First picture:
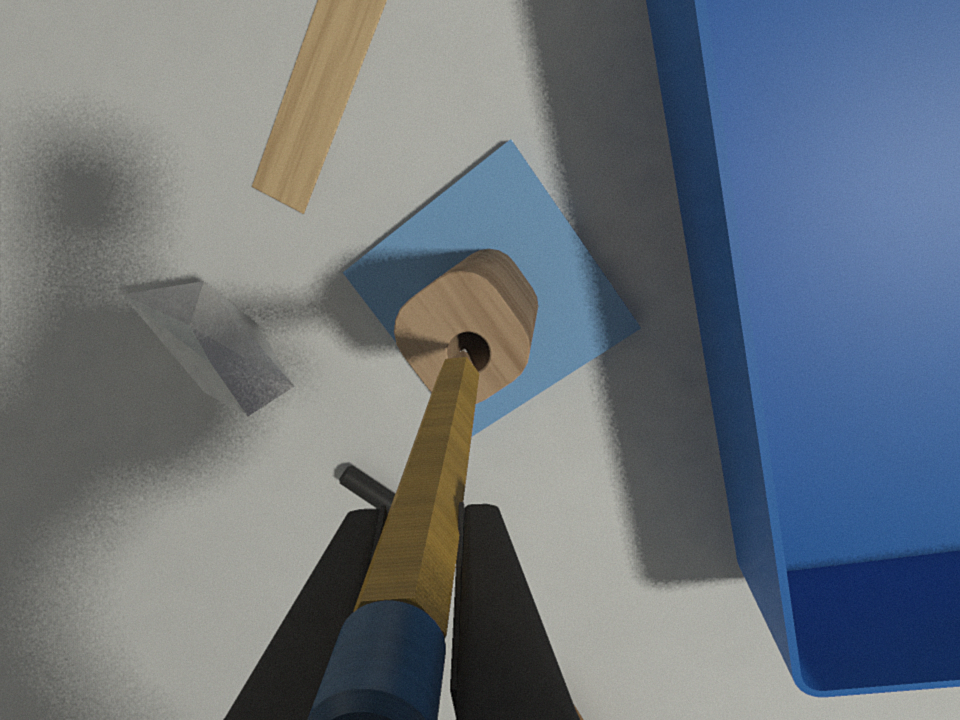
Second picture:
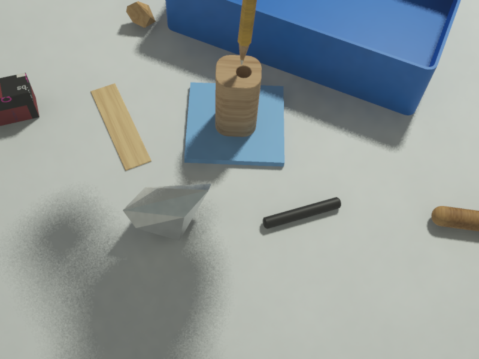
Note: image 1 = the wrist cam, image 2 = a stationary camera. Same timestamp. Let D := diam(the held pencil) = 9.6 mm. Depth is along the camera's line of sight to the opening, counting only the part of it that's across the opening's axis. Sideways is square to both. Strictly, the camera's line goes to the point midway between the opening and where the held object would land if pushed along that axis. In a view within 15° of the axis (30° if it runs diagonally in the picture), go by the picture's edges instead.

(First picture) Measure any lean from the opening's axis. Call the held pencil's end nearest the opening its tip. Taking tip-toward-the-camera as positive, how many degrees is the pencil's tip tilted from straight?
-3 degrees
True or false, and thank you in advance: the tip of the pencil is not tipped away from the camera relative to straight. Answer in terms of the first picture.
False
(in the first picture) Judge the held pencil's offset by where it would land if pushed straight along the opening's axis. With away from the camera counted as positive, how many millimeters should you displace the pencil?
2 mm
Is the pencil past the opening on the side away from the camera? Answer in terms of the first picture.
No
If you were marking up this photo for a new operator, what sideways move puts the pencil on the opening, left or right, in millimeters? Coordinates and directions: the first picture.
Right, 1 mm
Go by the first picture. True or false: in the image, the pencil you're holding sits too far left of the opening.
True
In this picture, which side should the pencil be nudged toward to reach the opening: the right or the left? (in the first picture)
It should be nudged toward the right.
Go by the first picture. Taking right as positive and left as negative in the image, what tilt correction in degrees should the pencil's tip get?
4°
